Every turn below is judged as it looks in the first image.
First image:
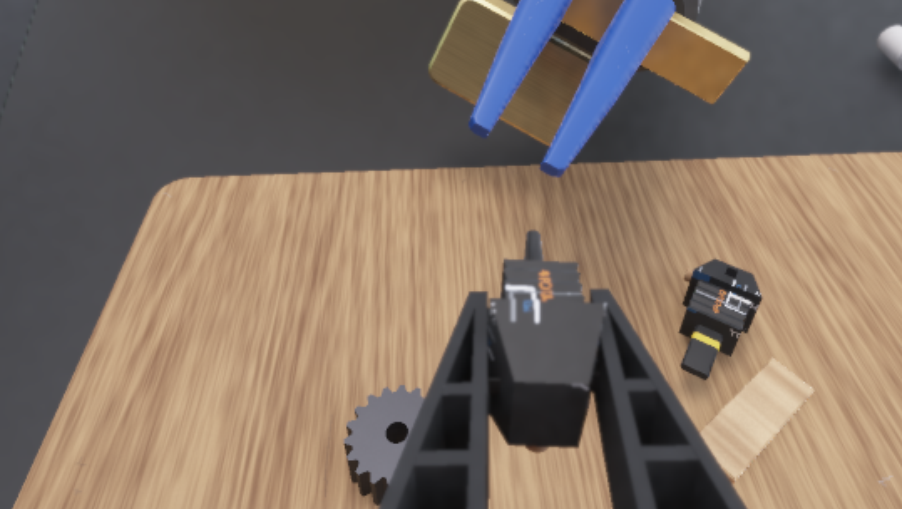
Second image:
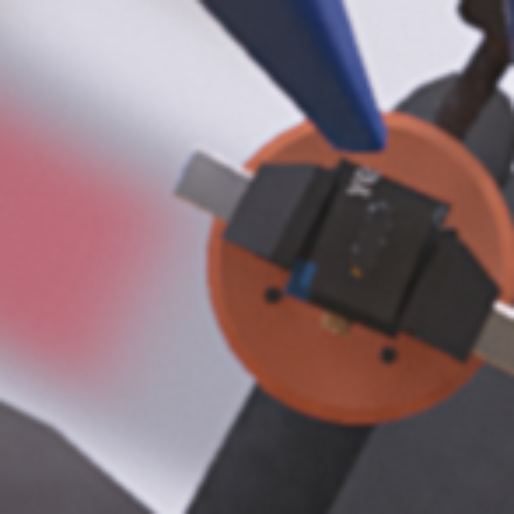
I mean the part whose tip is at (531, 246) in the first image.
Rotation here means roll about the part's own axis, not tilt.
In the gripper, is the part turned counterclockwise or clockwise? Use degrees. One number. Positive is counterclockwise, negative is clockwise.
-5
